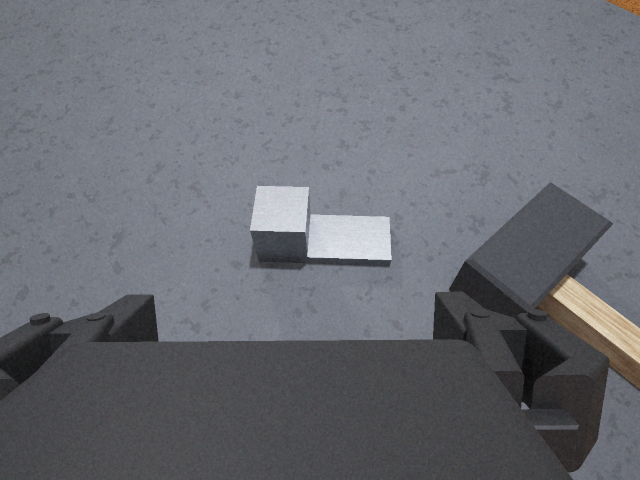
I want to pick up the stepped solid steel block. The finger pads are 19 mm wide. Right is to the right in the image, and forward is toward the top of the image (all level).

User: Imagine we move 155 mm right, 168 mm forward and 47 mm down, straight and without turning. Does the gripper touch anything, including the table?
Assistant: No

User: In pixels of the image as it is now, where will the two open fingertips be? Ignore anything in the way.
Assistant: [483, 92] and [629, 90]

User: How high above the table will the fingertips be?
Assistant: 113 mm
